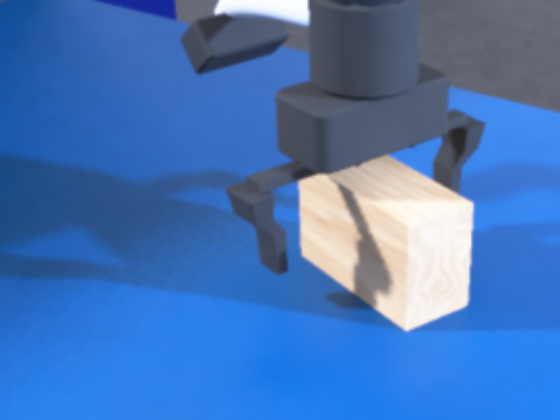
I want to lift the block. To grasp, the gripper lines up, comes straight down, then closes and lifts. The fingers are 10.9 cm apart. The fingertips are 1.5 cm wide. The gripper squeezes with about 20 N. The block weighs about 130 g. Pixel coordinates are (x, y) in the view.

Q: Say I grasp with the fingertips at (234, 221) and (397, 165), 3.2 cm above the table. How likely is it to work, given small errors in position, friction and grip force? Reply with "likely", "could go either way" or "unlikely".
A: could go either way
